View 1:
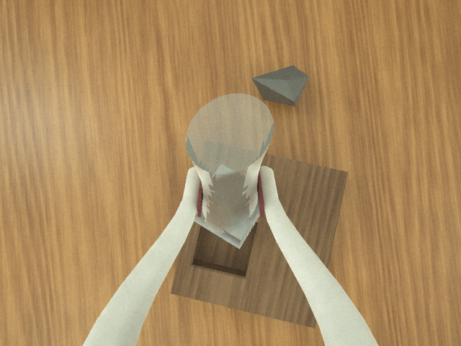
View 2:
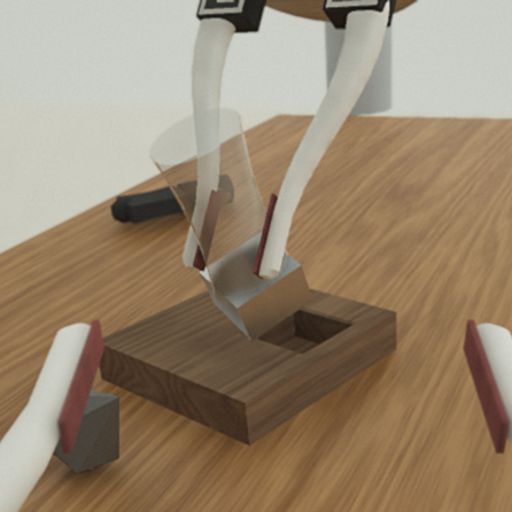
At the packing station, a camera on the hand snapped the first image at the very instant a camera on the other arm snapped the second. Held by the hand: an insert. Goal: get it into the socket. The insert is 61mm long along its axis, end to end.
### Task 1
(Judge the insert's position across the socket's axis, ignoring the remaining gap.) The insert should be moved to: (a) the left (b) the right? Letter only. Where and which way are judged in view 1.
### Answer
a

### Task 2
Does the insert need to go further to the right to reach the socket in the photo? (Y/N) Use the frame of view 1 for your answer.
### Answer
N

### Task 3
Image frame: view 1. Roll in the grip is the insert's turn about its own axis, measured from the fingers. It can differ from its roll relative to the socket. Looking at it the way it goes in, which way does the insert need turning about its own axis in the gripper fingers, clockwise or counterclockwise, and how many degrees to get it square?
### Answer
32° counterclockwise

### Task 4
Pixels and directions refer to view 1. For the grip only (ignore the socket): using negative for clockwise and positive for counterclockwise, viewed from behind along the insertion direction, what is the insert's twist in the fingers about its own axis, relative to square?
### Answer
-32°

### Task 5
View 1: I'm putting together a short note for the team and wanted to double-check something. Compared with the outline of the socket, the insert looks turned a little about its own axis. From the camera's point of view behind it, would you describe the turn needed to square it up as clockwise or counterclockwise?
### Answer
Counterclockwise

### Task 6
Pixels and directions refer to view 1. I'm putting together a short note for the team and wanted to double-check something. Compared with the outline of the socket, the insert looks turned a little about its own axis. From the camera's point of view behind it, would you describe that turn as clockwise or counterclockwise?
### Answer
Clockwise

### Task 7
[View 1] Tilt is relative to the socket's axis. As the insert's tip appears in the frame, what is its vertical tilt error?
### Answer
Tip tilted down

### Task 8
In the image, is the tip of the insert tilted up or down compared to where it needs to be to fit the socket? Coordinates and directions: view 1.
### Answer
down

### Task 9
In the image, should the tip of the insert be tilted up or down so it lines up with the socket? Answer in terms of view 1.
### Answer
up

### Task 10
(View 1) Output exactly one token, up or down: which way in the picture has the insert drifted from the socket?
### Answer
up
